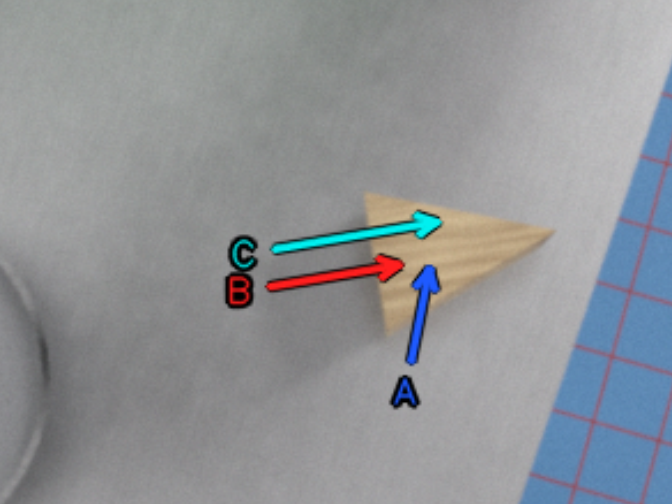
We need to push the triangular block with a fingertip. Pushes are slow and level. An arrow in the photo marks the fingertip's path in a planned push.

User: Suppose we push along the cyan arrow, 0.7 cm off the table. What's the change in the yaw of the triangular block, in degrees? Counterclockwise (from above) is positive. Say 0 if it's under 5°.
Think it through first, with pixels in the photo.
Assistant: The push goes from (275, 249) to (436, 222).
In the photo, it goes mostly right.
The center of mass is at (433, 258). Projected to the push's height, it's at (431, 263).
The push's line passes above the center of mass.
Pushing right, above the center of mass, turns it clockwise.
Answer: -52
